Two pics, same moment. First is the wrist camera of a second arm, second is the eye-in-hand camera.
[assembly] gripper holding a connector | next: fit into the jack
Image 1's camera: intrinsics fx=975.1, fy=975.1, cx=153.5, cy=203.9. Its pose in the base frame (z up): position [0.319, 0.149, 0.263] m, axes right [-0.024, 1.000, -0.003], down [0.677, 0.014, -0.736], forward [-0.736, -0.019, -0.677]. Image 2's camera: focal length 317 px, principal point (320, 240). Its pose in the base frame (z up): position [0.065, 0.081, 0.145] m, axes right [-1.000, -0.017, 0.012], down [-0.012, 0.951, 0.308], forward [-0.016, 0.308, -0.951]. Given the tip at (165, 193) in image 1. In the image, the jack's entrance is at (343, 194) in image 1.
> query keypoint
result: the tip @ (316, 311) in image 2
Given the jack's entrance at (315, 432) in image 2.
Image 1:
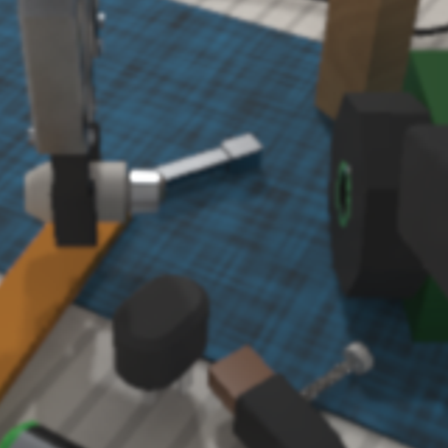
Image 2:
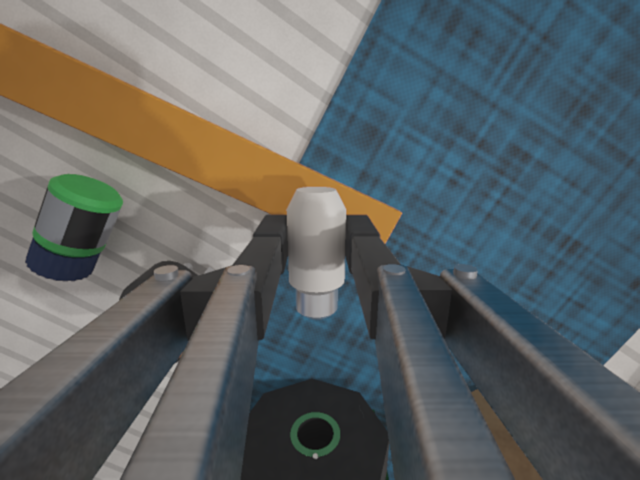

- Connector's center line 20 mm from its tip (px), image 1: (108, 192)
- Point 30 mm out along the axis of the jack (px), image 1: (257, 193)
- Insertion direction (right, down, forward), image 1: [1.00, 0.00, -0.01]
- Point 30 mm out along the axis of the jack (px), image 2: (315, 379)
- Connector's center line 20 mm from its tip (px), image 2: (316, 264)
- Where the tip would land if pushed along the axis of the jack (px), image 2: (317, 431)
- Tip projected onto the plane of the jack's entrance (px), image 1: (342, 193)

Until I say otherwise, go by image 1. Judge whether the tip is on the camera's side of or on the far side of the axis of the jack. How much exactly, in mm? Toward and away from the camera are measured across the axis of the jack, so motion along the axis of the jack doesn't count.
1 mm to the far side
